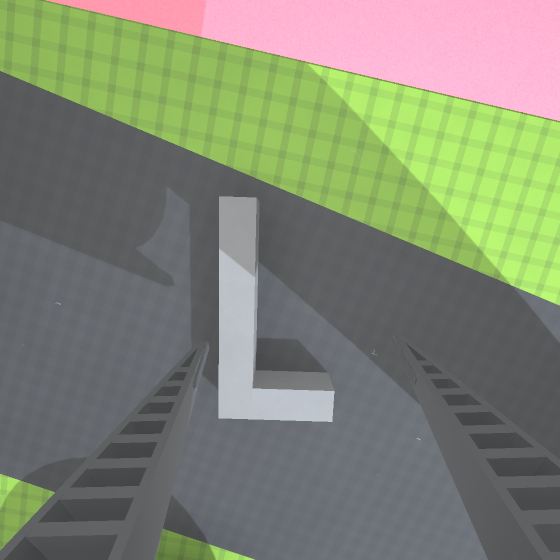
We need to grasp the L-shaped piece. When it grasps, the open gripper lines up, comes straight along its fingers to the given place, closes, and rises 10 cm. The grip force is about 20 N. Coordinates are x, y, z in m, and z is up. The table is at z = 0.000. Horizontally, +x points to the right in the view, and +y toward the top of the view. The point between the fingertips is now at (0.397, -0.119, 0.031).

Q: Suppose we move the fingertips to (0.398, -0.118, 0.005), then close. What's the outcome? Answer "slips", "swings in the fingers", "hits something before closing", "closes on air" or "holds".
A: holds

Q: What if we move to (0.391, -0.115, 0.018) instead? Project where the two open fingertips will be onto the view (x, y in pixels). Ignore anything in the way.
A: (203, 329) and (373, 324)
